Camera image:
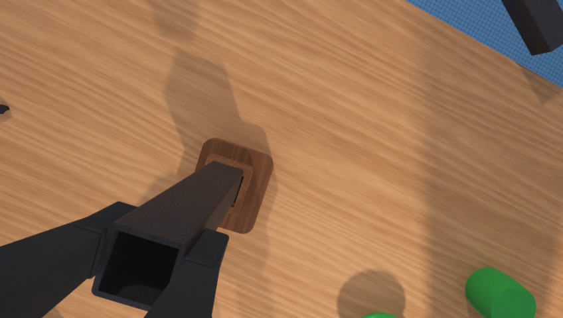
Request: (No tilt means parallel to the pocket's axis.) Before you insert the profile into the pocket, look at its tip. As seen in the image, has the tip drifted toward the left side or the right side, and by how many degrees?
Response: The right side, 4 degrees

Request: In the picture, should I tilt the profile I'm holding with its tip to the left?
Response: Yes

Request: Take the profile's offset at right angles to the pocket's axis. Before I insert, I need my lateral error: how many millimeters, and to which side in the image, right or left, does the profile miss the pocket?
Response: 1.6 mm, right

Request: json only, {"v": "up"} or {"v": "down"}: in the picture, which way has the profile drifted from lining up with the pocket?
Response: {"v": "up"}
